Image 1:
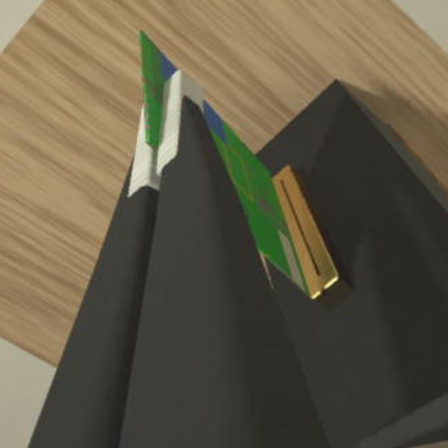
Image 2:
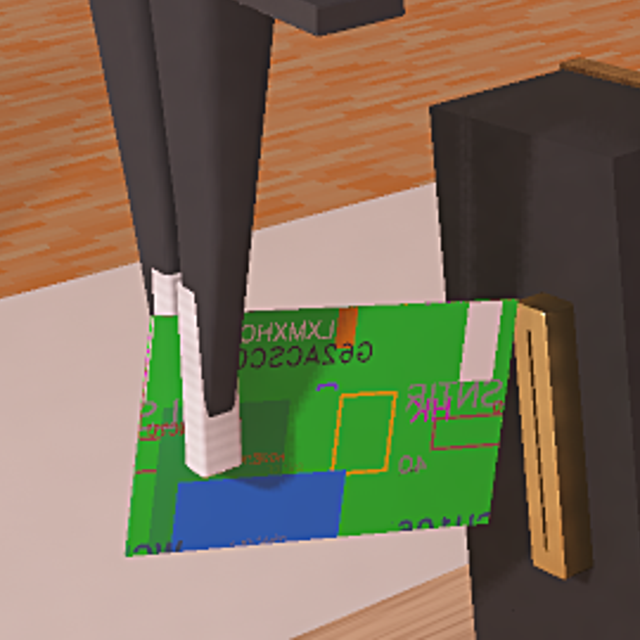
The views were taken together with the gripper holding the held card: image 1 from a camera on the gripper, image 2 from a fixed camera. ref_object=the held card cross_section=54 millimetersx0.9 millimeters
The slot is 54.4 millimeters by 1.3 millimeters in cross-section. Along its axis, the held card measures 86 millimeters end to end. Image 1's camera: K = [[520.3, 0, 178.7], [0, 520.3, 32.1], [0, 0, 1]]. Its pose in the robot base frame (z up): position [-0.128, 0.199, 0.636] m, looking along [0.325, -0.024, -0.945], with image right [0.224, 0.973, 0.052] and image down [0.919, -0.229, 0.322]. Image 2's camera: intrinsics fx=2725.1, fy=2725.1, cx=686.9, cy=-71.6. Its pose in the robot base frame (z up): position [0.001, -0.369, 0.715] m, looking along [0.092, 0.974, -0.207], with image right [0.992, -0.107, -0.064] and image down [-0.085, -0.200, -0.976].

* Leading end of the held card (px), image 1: [287, 227]
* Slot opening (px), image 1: [297, 221]
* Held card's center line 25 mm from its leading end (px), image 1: [251, 190]
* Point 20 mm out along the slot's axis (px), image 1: [261, 193]
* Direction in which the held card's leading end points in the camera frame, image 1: [0.58, 0.68, 0.46]
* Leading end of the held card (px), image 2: [502, 411]
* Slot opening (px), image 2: [537, 441]
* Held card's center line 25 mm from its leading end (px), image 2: [402, 418]
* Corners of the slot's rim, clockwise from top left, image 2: [527, 333], [530, 335], [547, 548], [544, 546]
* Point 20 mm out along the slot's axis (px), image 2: [467, 468]
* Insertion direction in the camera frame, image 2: [0.76, -0.18, 0.63]
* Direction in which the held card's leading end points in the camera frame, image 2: [0.86, 0.03, 0.51]
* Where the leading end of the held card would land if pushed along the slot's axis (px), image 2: [535, 399]
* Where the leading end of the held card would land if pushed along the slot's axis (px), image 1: [304, 241]
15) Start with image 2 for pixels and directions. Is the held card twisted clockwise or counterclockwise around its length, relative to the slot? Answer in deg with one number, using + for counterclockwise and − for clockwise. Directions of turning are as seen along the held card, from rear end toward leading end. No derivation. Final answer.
-6
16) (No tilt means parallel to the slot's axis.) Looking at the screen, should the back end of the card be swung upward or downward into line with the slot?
downward
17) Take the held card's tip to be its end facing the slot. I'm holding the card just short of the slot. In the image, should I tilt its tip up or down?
Up
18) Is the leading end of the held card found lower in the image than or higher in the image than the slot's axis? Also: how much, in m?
Higher, 0.009 m
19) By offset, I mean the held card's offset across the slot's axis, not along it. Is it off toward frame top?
Yes
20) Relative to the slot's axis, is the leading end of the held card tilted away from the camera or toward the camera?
Toward
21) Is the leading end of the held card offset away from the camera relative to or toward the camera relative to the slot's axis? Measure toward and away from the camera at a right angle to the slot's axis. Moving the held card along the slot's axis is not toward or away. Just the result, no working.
Toward
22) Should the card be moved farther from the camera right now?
Yes
